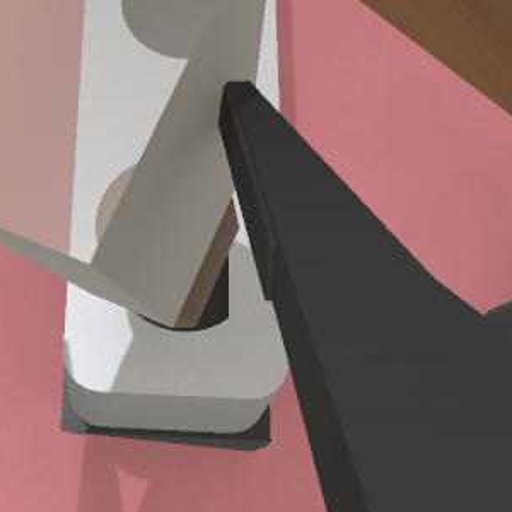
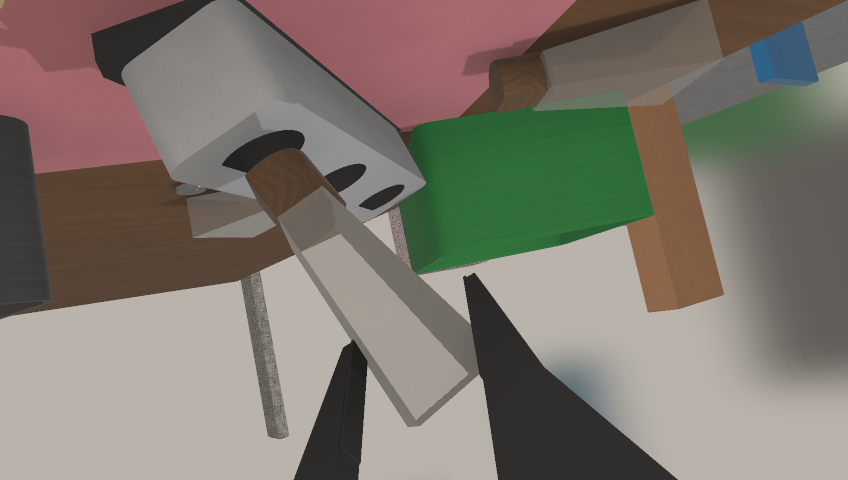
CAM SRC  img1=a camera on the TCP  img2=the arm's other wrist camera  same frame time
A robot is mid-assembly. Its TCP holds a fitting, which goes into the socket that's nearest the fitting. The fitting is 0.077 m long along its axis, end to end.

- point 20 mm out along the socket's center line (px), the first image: x=191, y=219
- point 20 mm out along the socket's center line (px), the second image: x=294, y=215
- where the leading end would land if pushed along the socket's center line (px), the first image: x=180, y=278
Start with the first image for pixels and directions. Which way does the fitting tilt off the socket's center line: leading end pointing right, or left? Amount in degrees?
11 degrees right
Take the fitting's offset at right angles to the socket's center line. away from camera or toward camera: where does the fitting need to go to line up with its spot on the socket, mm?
away from camera, 3.4 mm
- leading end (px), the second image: x=270, y=175
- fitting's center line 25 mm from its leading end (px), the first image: x=162, y=208
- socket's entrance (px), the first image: x=182, y=260
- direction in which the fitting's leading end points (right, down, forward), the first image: [0.21, 0.45, 0.87]
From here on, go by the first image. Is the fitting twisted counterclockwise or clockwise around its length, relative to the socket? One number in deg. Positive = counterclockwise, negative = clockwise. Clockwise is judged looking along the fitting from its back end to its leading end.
-23
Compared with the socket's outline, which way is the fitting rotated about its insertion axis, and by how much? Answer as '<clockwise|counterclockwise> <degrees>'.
clockwise 23
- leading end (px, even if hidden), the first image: x=183, y=264
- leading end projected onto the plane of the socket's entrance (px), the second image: x=258, y=153
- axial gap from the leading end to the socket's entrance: 7.4 mm
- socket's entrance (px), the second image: x=263, y=156
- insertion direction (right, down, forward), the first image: [0.02, 0.45, 0.89]
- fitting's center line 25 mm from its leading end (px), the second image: x=324, y=242
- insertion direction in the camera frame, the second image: [-0.48, -0.86, 0.17]
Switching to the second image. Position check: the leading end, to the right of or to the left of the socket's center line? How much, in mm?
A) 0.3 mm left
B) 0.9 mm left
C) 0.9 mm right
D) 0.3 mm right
B
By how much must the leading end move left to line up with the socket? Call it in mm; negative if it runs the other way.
-0.9
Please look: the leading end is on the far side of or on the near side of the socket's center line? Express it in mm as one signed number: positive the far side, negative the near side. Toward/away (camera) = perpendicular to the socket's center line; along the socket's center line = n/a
-3.3
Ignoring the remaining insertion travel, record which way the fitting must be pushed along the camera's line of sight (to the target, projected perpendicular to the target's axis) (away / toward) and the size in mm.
Away, 3.3 mm
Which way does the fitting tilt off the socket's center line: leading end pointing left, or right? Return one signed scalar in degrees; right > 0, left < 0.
-11
